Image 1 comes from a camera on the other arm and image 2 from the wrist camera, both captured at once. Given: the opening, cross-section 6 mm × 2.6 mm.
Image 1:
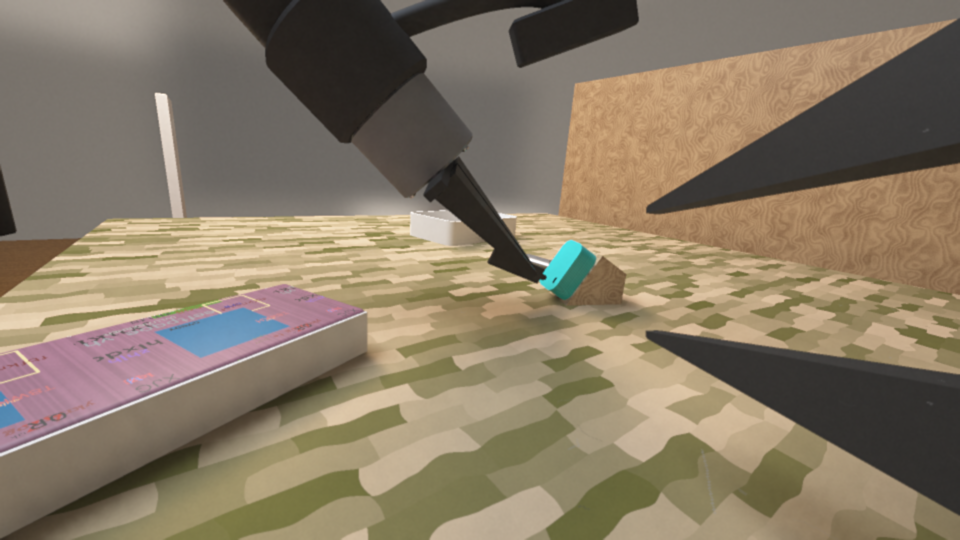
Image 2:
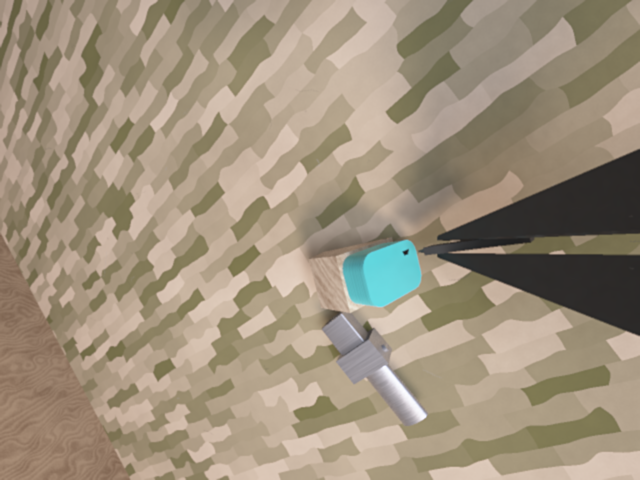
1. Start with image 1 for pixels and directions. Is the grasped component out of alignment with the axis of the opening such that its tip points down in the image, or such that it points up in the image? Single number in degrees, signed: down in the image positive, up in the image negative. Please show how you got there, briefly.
Tip at (546, 278)
30 mm back along its center line: (513, 264)
If it were straight, that would be at (516, 258)
The difference has a component of 7.2 px down in the image
At about 1.35 px/mm, that's 7.2 / 1.35 = 5.3 mm
Its rear end leans asin(5.3 / 30) = 10° that way, so its tip points up in the image
=> -10
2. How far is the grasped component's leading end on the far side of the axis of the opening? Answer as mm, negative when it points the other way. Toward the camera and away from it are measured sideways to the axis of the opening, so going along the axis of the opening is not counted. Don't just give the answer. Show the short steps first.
Image 1: tip at (546, 278), opening at (554, 280)
Image 2: tip at (418, 251), opening at (405, 252)
Let g be the gap along the axis, d the offset away from image 1's camera, and s the offset downward in image 1
s ≈ 2.5 mm
In image 1 it looks 5.9 mm out along the axis: 0.86 g + 0.51 d = 5.9
In image 2 it looks 0.0 mm across the axis (down is positive): 0.98 d - 0.2 s = 0.0
Solving: g = 6.6 mm, d = 0.5 mm
=> 0.5
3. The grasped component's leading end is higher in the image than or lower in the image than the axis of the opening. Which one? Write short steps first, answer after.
Tip at (546, 278), opening at (554, 280)
Gap along the axis ≈ 6.6 mm
Pushed straight in, it lands at (552, 282)
Its miss has a component of 3.2 px down in the image
Scale that way ≈ 1.3 px/mm
Offset = 3.2 / 1.3 = 2.5 mm
=> lower
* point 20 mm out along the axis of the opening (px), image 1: (535, 267)
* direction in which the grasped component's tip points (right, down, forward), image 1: [0.87, 0.35, 0.34]
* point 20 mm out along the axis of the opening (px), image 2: (439, 249)
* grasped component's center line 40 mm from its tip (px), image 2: (506, 239)
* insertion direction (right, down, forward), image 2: [-0.57, 0.10, 0.82]
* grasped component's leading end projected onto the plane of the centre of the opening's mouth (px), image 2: (408, 252)
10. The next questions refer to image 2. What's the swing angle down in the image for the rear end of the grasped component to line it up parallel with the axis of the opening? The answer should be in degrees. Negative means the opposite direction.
2
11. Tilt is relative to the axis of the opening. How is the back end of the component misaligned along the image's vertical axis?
Tilted up
